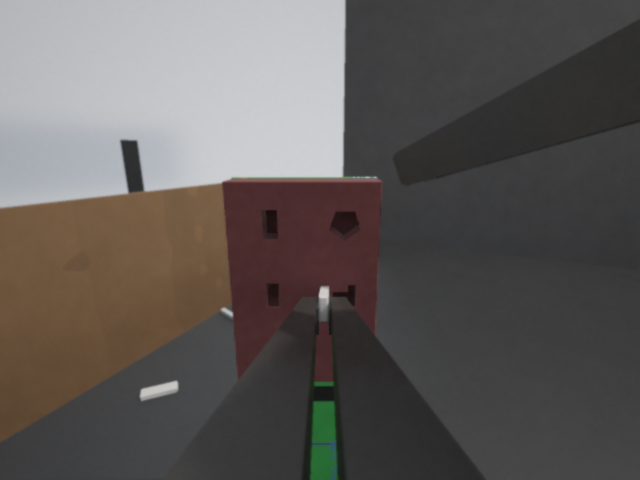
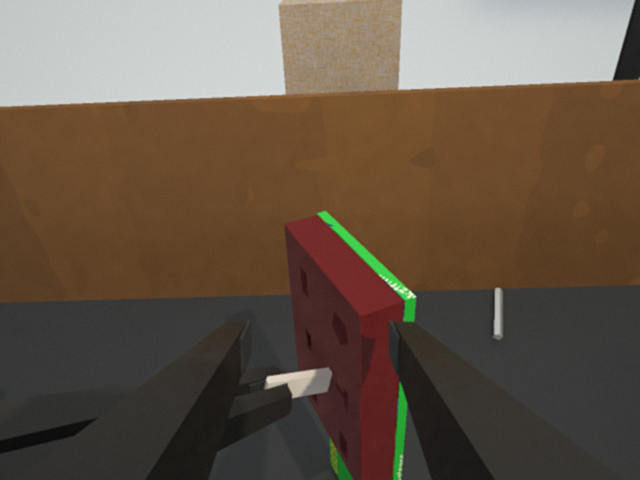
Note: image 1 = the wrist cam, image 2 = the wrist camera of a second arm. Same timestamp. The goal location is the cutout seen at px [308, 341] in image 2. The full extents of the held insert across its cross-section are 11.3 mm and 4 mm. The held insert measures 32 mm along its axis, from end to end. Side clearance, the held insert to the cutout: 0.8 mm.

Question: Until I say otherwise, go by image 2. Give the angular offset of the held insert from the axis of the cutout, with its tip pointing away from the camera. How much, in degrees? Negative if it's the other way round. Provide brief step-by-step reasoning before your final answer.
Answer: If it were straight, the held insert would be seen about 75° from end-on
It's seen about 63° from end-on
Its tail end leans 75 - 63 = 12° towards the camera, so its tip points away from the camera
Answer: 12
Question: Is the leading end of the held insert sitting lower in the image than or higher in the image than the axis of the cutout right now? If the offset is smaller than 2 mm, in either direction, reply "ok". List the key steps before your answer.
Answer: Tip at [329, 379], cutout at [308, 341]
Gap along the axis ≈ 1.5 mm
Pushed straight in, it lands at [332, 378]
Its miss has a component of 42.6 px down in the image
Scale that way ≈ 2.08 px/mm
Offset = 42.6 / 2.08 = 20.5 mm
Answer: Lower
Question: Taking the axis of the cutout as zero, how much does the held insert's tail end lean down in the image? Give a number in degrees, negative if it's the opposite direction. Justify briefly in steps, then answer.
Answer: Tip at [329, 379]
10 mm back along its center line: [310, 382]
If it were straight, that would be at [309, 387]
The difference has a component of 4.4 px up in the image
At about 2.25 px/mm, that's 4.4 / 2.25 = 2.0 mm
Its tail end leans asin(2.0 / 10) = 12° that way, so its tip points down in the image
Answer: -12
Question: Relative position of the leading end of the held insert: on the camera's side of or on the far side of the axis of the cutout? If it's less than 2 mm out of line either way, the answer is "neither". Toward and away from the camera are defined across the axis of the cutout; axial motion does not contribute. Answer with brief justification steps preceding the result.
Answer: Image 2: tip at [329, 379], cutout at [308, 341]
Image 1: tip at [324, 297], cutout at [272, 295]
Let g be the gap along the axis, d the offset away from image 2's camera, and s the offset downward in image 2
s ≈ 20.4 mm
In image 2 it looks -3.3 mm out along the axis: 0.97 g + 0.25 d - 0.01 s = -3.3
In image 1 it looks -7.7 mm out along the axis: 0.44 g + 0.84 d + 0.33 s = -7.7
Solving: g = 1.4 mm, d = -17.9 mm
Answer: Camera's side
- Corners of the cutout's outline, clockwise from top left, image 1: [267, 284], [277, 284], [278, 306], [268, 306]
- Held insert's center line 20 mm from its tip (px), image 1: [324, 304]
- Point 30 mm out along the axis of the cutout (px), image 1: [262, 325]
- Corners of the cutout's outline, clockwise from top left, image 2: [305, 328], [310, 335], [311, 354], [307, 347]
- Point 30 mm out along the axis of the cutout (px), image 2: [253, 361]
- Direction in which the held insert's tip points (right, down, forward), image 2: [0.89, -0.01, 0.45]
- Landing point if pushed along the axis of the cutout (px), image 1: [324, 296]
